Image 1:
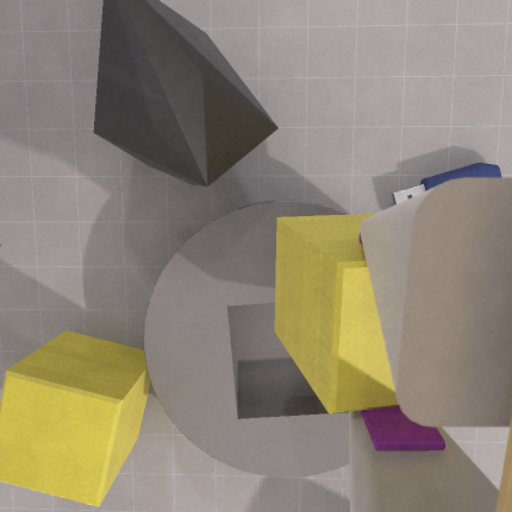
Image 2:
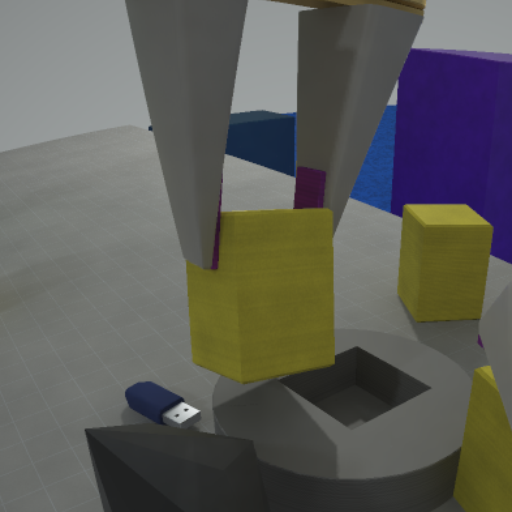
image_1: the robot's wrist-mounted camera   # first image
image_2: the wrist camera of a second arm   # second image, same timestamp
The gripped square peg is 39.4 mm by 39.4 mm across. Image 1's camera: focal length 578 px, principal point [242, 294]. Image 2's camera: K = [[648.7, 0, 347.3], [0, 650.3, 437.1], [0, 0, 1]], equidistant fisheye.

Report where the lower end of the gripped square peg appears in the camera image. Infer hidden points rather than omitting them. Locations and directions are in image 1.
[331, 272]

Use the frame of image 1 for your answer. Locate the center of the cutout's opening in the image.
[291, 359]

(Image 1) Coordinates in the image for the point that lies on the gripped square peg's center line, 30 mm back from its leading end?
[366, 300]

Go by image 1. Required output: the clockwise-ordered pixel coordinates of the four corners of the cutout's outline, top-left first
[227, 306], [348, 297], [354, 412], [237, 419]

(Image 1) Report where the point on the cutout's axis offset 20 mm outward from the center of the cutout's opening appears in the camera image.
[293, 376]

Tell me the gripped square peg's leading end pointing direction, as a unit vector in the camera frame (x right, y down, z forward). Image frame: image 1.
[-0.19, -0.31, 0.93]

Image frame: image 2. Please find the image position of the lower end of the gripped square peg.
[261, 365]

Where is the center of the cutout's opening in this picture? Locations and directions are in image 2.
[354, 383]

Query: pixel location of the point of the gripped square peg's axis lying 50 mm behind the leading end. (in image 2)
[256, 232]

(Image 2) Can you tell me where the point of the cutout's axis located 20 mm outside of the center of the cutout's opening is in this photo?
[356, 340]

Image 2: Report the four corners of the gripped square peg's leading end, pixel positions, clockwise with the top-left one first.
[196, 365], [277, 349], [330, 366], [243, 384]

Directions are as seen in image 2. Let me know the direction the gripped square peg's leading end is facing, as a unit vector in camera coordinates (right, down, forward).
[0.01, 0.94, 0.35]

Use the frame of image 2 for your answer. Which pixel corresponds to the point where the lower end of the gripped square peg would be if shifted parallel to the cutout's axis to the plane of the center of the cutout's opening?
[263, 397]

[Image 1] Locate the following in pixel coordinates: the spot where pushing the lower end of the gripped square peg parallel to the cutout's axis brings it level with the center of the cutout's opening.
[327, 266]

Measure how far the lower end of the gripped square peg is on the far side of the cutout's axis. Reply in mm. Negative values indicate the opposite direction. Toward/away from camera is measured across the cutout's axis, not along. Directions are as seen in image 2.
-10

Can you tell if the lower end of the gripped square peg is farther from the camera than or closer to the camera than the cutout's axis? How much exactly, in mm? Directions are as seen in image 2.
Closer, 10 mm

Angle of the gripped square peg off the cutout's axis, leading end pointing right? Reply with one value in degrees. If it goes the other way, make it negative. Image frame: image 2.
1

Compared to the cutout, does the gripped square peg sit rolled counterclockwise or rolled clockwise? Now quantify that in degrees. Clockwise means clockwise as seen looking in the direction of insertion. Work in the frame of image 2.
Clockwise, 4°

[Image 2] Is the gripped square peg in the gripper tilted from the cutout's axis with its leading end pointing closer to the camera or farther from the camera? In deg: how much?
Closer, 17°

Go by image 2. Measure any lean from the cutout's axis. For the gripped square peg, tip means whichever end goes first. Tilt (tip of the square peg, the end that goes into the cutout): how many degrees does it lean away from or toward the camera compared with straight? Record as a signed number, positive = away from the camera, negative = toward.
-17°

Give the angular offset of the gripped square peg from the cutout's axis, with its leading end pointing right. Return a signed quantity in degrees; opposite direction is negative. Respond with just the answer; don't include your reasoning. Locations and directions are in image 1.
-14
